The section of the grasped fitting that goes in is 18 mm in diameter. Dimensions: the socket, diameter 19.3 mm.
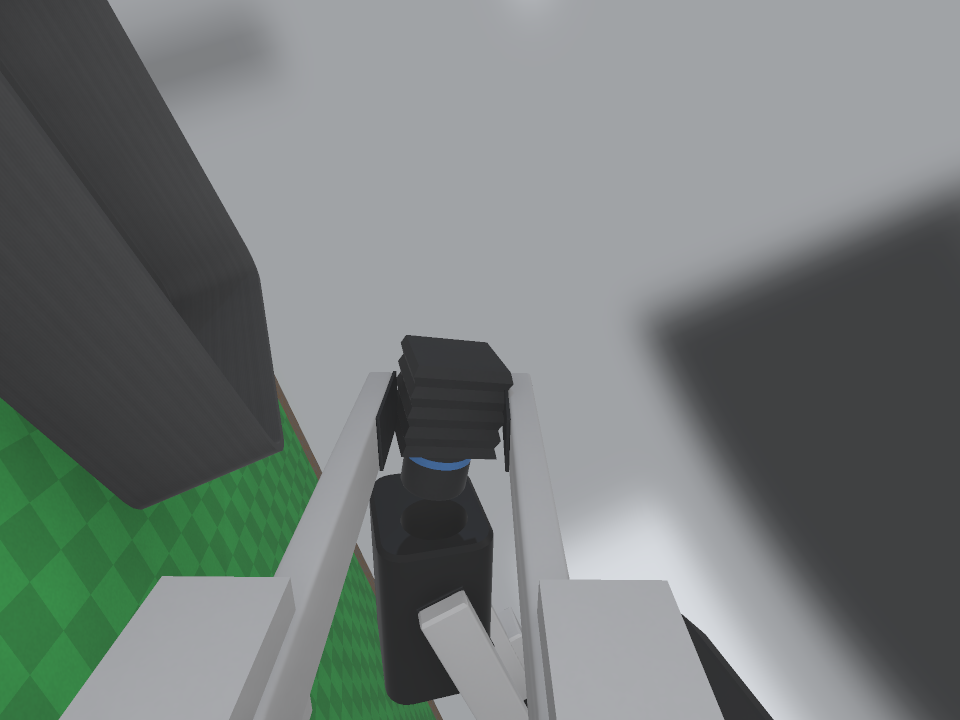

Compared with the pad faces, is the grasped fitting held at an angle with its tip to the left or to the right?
left
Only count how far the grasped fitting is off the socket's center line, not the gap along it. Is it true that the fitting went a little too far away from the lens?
No
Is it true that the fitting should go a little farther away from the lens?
Yes
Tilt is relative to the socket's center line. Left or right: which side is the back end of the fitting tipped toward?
Right
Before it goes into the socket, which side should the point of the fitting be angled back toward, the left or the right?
It should be angled back toward the right.
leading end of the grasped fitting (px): [432, 482]
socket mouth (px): [434, 517]
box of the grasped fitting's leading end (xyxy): [401, 465, 463, 500]
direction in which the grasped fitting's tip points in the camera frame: [-0.18, 0.92, 0.34]
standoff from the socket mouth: 13.4 mm
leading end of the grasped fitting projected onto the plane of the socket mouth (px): [433, 522]
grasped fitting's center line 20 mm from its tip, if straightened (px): [431, 417]
